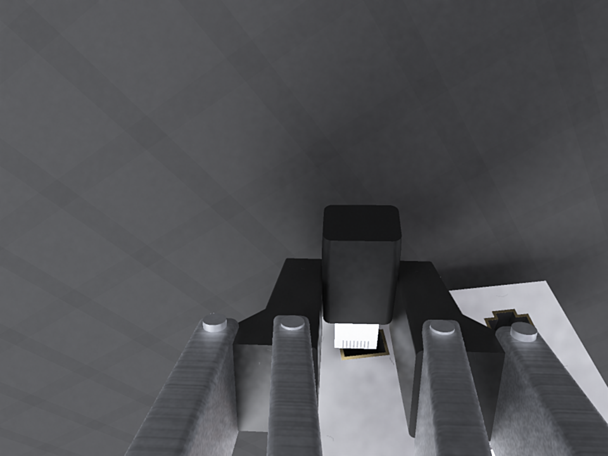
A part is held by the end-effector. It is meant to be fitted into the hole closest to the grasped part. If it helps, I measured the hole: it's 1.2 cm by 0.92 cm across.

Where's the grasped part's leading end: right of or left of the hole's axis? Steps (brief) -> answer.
Tip at x=355, y=338, hole at x=362, y=344
Gap along the axis ≈ 2.5 mm
Pushed straight in, it lands at x=354, y=343
Its miss has a component of 8.2 px left
Scale that way ≈ 3.47 px/mm
Offset = 8.2 / 3.47 = 2.4 mm
=> Left
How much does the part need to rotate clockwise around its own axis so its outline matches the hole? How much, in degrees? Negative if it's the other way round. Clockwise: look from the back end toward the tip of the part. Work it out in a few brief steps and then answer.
Across its tip, its midline runs from x=334, y=338 to x=375, y=339
Matched to the hole, that would run from x=335, y=341 to x=375, y=336
So it's rolled about 9° clockwise
=> -9
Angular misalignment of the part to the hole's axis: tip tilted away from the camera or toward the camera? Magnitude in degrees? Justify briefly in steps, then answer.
If it were straight, the part would be seen about 34° from end-on
It's seen about 35° from end-on
Its back end leans 35 - 34 = 1° away from the camera, so its tip points toward the camera
=> Toward, 1°
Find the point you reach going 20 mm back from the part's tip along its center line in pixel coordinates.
x=357, y=294
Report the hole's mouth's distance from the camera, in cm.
15.2 cm
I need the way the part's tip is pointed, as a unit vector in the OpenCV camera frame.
[0.04, 0.73, 0.69]
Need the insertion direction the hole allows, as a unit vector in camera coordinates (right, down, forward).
[0.02, 0.71, 0.71]
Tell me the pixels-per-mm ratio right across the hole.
3.5
